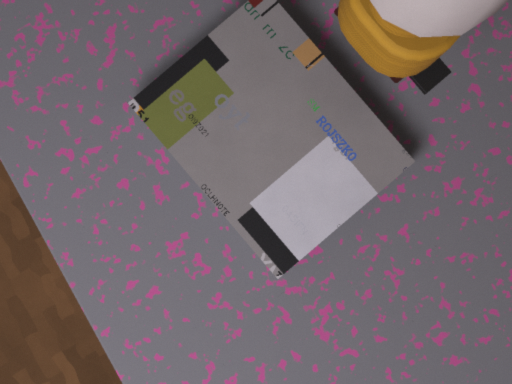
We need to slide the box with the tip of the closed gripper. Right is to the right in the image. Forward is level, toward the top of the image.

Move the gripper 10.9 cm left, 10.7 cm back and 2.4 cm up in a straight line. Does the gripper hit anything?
Yes
